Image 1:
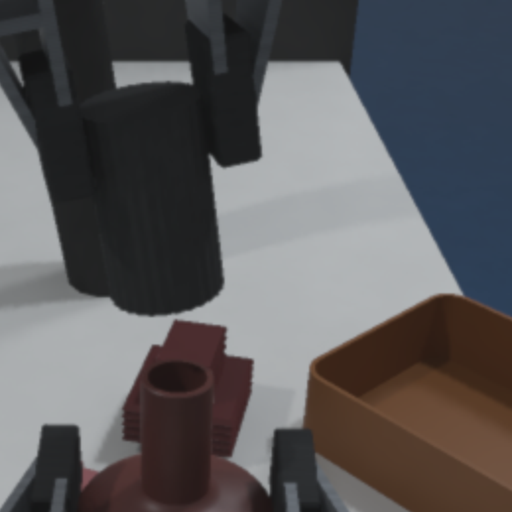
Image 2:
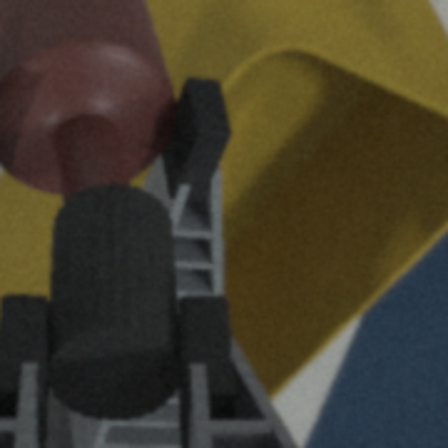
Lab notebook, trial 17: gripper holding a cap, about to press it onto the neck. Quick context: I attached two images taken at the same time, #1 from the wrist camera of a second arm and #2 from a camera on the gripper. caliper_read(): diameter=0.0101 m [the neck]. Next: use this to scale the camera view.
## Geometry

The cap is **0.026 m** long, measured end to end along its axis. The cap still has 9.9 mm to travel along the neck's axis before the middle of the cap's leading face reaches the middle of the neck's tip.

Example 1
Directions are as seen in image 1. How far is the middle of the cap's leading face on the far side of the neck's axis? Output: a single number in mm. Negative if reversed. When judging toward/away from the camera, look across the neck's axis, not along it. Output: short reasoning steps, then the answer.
Image 1: leading end at (167, 288), neck at (177, 376)
Image 2: leading end at (112, 229), neck at (102, 221)
Let g be the gap along the axis, d the offset away from image 1's camera, and s the offset to the right in image 1
s ≈ -1.6 mm
In image 1 it looks 12.2 mm out along the axis: 0.85 g + 0.53 d = 12.2
In image 2 it looks 1.3 mm out along the axis: 0.67 g - 0.69 d + 0.26 s = 1.3
Solving: g = 9.9 mm, d = 7.1 mm
Final answer: +7.1
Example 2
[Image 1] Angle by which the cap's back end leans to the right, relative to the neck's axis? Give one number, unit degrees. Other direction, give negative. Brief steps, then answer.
Leading end at (167, 288)
20 mm back along its center line: (146, 150)
If it were straight, that would be at (168, 149)
The difference has a component of 22.1 px to the left
At about 7.77 px/mm, that's 22.1 / 7.77 = 2.8 mm
Its back end leans asin(2.8 / 20) = 8° that way, so its leading end points to the right
Final answer: -8
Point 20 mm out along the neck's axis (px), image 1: (179, 243)
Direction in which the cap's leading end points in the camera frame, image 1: [0.14, 0.84, 0.53]
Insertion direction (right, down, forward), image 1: [0.00, 0.84, 0.54]
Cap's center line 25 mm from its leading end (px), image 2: (114, 366)
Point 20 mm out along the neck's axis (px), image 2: (124, 322)
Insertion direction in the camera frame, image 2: [-0.15, -0.67, 0.72]
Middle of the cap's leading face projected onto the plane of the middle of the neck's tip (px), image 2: (102, 182)
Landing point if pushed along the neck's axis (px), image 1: (166, 350)
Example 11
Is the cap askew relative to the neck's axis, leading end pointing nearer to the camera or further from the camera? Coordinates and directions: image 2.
Further
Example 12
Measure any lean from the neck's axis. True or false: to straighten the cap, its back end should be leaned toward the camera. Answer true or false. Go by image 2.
false
